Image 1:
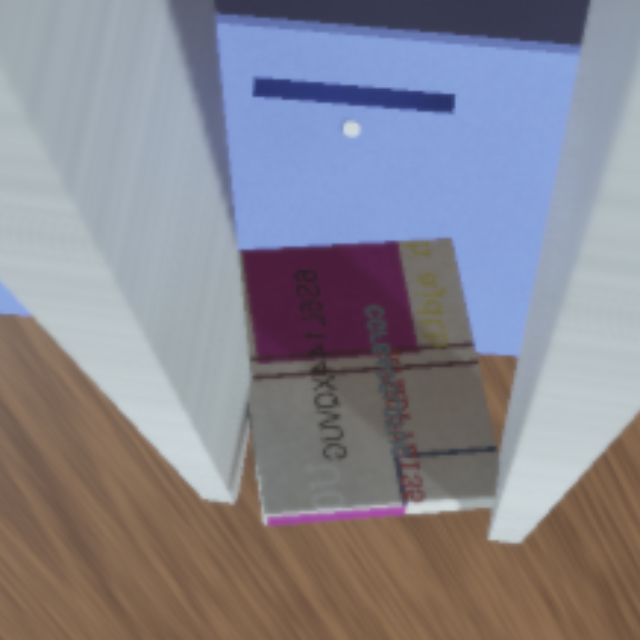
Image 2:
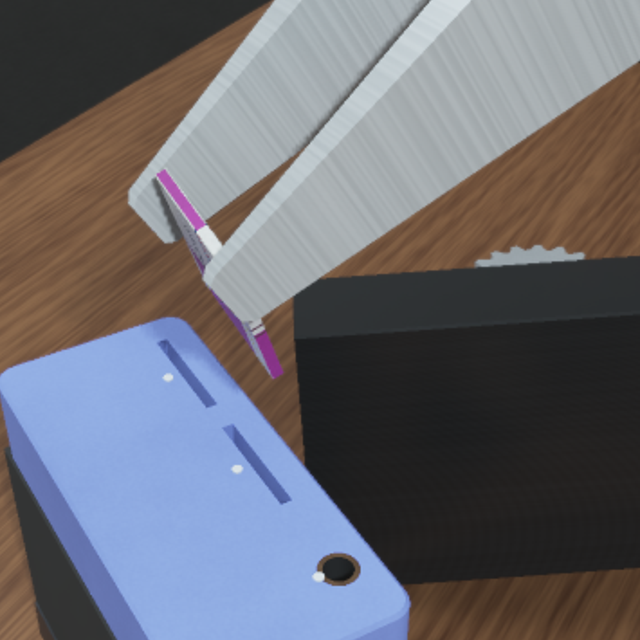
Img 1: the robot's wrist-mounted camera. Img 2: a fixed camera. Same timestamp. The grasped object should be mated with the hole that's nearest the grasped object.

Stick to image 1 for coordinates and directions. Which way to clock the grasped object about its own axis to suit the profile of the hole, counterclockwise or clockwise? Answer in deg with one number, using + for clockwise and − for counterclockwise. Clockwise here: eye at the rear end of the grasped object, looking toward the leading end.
0

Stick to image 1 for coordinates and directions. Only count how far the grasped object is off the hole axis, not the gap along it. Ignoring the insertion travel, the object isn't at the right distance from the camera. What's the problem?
It's too far from the camera.

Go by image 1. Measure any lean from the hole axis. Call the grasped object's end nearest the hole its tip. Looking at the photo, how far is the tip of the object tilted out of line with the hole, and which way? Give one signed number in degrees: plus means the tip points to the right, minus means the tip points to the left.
-13°

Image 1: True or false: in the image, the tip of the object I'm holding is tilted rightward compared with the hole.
False

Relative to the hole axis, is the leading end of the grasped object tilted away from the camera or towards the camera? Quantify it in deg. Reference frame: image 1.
towards, 20°
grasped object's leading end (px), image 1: (339, 249)
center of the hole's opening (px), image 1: (353, 95)
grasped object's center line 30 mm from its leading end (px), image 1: (383, 494)
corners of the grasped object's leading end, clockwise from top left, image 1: (226, 249), (452, 236), (449, 249), (226, 262)
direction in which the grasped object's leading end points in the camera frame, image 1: [-0.15, -0.92, 0.37]
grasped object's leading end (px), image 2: (244, 328)
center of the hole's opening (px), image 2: (256, 462)
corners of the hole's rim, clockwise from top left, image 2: (221, 427), (232, 423), (292, 500), (280, 504)
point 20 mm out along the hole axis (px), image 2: (252, 382)
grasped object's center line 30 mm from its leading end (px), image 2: (198, 227)
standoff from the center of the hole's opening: 33 mm
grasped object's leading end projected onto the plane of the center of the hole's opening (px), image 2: (250, 465)
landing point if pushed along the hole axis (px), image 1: (354, 105)
